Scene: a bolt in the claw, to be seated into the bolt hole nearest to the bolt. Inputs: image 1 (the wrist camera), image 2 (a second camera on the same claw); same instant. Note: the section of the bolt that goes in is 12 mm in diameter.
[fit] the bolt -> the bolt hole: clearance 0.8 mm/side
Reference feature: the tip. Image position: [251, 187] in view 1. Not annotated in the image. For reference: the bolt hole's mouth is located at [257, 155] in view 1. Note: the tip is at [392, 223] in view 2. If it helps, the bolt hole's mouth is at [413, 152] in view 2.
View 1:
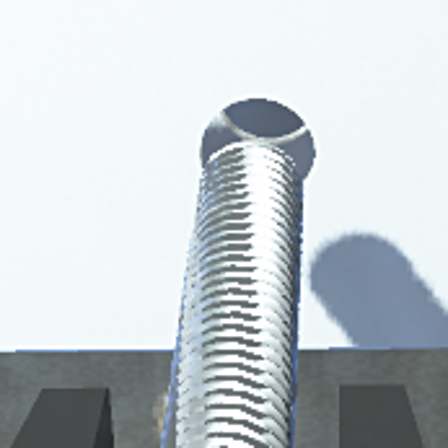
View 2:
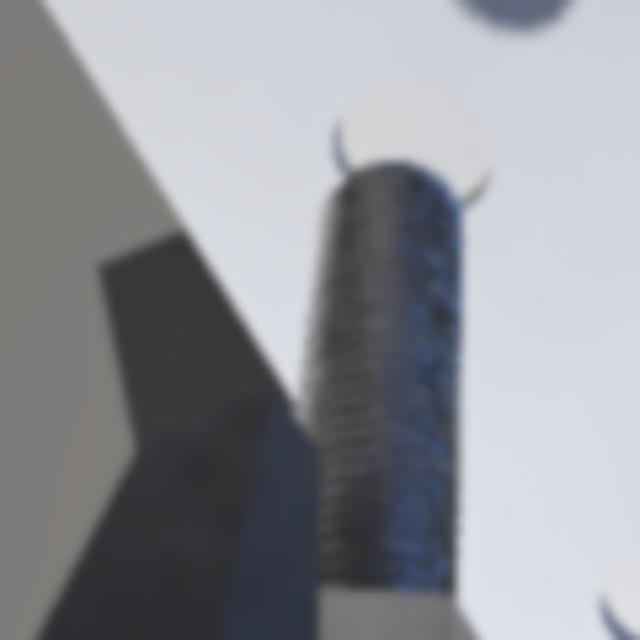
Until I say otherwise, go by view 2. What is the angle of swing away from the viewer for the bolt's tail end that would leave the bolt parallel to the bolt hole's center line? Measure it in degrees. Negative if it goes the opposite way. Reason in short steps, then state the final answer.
If it were straight, the bolt would be seen about 30° from end-on
It's seen about 25° from end-on
Its tail end leans 30 - 25 = 5° toward the viewer, so its tip points away from the viewer
So: +5
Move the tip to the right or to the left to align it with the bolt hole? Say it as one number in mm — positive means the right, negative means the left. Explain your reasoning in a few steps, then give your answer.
Tip at [392, 223], bolt hole at [413, 152]
Gap along the axis ≈ 12.1 mm
Pushed straight in, it lands at [414, 153]
Its miss has a component of 1.5 px to the right
Scale that way ≈ 12.01 px/mm
Offset = 1.5 / 12.01 = 0.1 mm
So: -0.1
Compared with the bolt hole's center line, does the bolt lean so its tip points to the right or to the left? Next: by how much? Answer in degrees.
Left, 5 degrees
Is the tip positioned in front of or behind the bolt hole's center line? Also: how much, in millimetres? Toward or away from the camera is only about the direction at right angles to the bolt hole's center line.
0.0 mm
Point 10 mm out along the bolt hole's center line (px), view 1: [253, 180]
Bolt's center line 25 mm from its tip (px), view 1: [241, 294]
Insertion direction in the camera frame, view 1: [0.02, -0.41, 0.91]
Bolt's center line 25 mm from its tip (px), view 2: [382, 369]
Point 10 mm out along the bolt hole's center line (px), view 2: [395, 210]
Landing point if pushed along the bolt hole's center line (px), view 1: [256, 155]
